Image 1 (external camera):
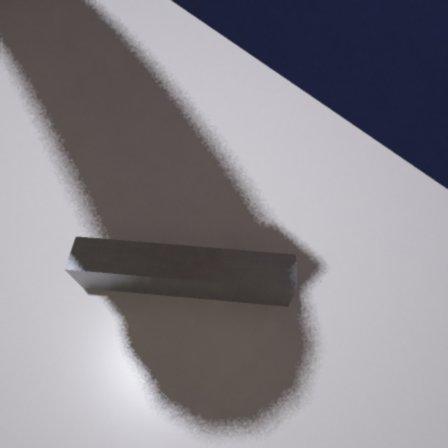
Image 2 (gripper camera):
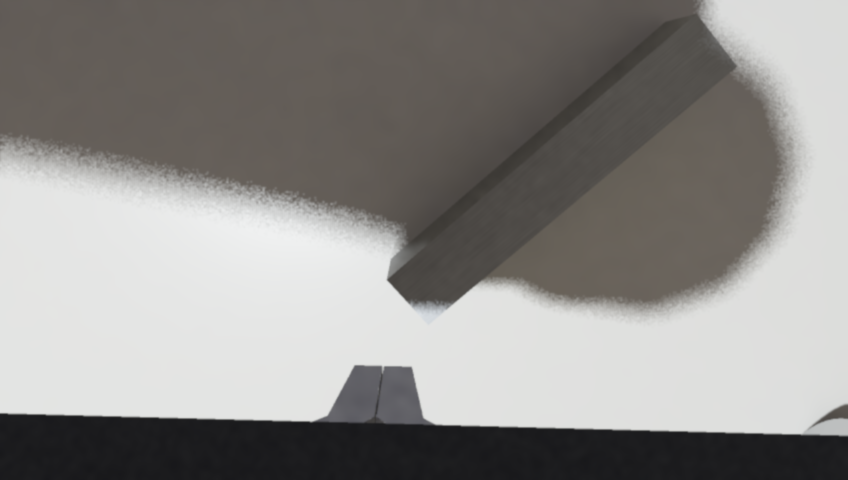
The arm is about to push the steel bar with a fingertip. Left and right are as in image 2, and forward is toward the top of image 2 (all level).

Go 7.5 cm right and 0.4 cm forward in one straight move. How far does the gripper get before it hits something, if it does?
All the way
